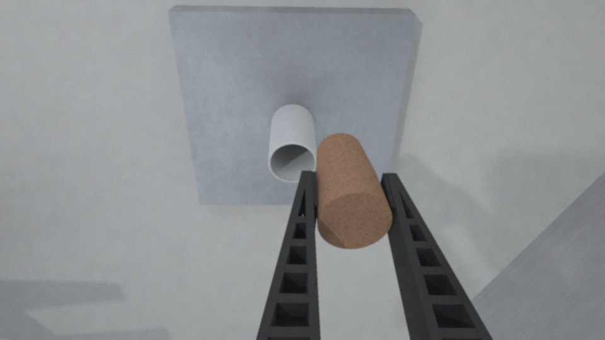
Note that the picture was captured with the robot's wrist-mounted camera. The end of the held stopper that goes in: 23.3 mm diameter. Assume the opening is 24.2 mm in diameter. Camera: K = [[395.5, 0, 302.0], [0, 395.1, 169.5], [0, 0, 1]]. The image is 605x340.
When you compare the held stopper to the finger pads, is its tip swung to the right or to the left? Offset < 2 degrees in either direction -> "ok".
ok
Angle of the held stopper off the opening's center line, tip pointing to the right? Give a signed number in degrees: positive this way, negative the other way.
-1
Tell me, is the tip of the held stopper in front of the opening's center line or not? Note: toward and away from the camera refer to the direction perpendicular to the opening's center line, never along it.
yes
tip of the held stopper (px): [339, 152]
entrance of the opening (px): [292, 163]
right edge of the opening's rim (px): [315, 161]
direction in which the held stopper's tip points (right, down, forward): [-0.04, -0.57, 0.82]
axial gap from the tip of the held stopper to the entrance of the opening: 38.3 mm
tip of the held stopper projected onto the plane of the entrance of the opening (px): [331, 111]
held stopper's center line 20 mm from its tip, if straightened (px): [344, 181]
